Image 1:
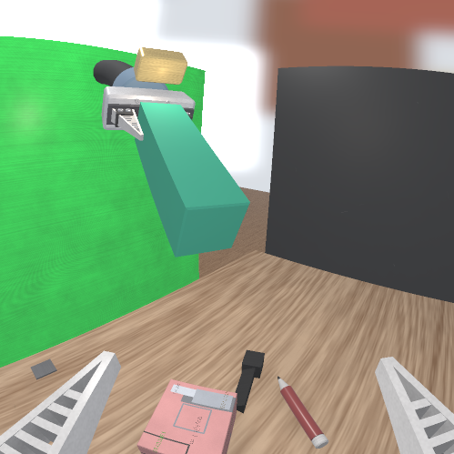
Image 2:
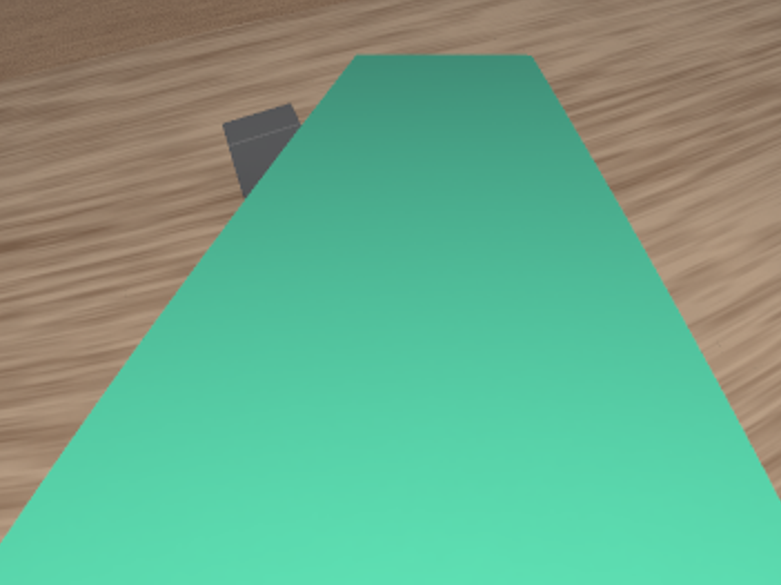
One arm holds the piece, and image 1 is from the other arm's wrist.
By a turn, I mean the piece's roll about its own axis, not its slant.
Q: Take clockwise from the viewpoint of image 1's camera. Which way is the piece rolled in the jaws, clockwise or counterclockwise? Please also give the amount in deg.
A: 0°
